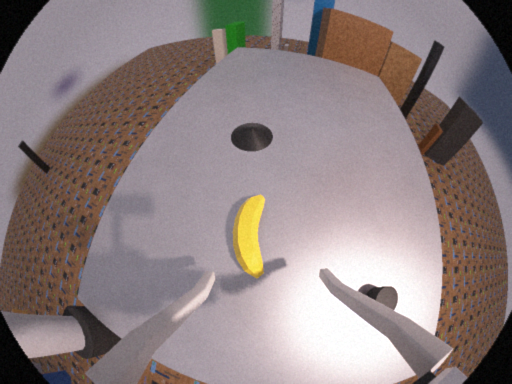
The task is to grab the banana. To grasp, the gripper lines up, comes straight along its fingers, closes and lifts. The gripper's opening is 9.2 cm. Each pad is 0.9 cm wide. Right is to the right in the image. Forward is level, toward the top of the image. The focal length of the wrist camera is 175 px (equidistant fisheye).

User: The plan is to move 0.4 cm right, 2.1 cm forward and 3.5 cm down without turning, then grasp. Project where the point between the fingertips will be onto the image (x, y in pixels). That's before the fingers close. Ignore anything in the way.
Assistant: (268, 257)

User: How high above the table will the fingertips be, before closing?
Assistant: 1.0 cm

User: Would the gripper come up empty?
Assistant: Yes.

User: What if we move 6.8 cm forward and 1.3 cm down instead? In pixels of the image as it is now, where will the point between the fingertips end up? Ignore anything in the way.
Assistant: (265, 210)

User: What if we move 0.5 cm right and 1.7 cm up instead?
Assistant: (275, 276)

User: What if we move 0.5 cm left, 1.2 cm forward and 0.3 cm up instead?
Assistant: (262, 263)

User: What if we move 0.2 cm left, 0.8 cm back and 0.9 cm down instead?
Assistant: (265, 285)

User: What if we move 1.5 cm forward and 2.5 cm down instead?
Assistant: (266, 262)

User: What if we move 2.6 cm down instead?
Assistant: (266, 277)

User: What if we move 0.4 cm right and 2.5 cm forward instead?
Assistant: (271, 248)

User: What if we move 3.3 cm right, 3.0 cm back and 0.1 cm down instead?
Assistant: (306, 307)
